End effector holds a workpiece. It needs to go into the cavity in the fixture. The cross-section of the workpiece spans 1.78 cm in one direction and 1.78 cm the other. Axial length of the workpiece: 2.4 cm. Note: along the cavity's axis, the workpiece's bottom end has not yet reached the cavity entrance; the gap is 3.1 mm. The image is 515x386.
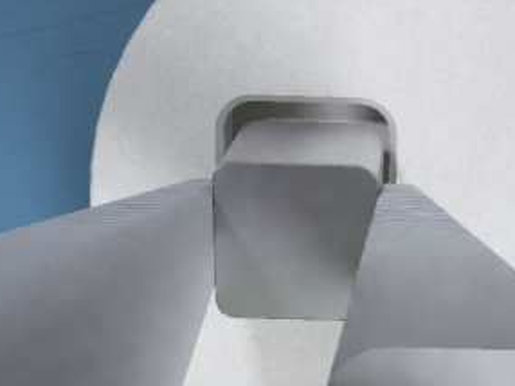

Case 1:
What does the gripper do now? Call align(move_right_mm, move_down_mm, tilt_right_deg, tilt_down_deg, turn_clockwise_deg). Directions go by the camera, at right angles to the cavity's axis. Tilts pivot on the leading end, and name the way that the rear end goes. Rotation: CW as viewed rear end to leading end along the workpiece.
align(-0.9, -0.1, 0, 0, 0)
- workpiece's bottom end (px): [311, 192]
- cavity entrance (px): [306, 186]
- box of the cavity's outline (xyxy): [222, 101, 390, 267]
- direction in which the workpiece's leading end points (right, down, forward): [-0.02, -0.32, 0.95]
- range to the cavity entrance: 18.4 cm
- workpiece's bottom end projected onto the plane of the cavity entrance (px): [313, 186]
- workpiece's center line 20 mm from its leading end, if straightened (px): [297, 234]
